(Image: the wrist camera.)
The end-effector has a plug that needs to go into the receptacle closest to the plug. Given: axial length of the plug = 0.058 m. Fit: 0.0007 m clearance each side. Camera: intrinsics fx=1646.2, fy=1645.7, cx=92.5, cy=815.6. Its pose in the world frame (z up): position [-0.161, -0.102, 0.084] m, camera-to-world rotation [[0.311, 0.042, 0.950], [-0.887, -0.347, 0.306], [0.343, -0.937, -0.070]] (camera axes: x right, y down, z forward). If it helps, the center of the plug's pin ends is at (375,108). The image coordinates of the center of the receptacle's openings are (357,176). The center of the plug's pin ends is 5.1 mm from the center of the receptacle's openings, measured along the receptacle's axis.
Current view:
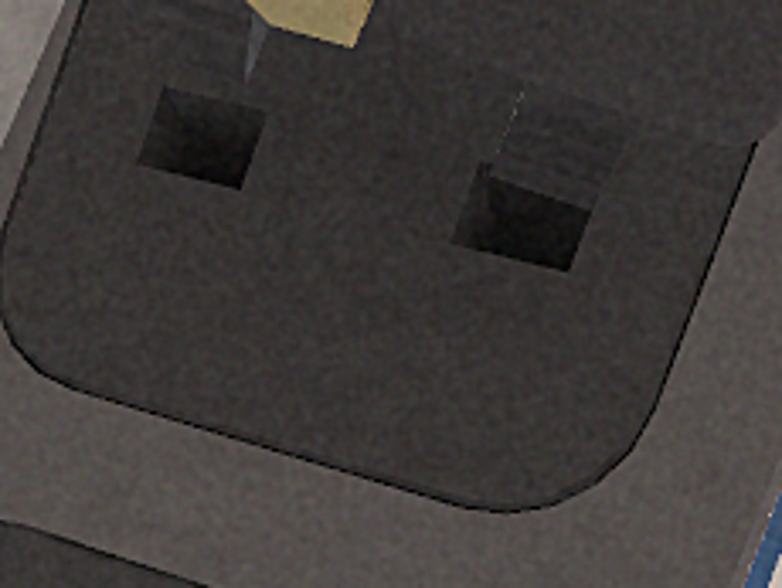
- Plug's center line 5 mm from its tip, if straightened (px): (362,70)

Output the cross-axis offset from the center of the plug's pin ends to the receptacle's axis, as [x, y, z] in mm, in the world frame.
[0.0, 1.2, -2.3]
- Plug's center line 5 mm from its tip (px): (388,58)
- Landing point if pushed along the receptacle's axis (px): (387,145)

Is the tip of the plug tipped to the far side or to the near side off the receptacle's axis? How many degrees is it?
Near side, 1°

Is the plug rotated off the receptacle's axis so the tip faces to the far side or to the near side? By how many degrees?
Near side, 1°

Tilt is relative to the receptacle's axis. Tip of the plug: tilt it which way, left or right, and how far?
18° to the right

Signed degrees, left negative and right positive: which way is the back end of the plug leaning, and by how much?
+18°
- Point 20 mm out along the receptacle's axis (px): (297,18)

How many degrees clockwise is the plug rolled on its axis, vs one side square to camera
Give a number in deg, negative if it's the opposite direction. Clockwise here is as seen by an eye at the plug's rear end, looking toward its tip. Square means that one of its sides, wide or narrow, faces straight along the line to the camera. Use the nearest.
7

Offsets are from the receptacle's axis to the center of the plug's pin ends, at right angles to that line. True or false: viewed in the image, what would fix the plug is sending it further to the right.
False

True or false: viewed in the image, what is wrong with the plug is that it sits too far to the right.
True
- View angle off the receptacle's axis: 25°

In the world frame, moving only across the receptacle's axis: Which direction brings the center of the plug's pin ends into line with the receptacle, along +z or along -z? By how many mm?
-z, 2.3 mm

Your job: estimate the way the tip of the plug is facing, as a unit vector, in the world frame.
[0.95, 0.23, -0.21]

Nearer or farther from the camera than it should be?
farther

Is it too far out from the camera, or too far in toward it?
Too far out from the camera, 1.1 mm.
